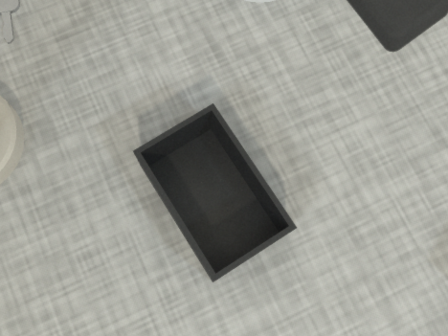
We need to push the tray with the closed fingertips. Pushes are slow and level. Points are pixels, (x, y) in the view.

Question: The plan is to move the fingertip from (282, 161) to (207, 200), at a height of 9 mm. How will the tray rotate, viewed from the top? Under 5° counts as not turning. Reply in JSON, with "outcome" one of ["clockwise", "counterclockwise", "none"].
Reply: {"outcome": "none"}
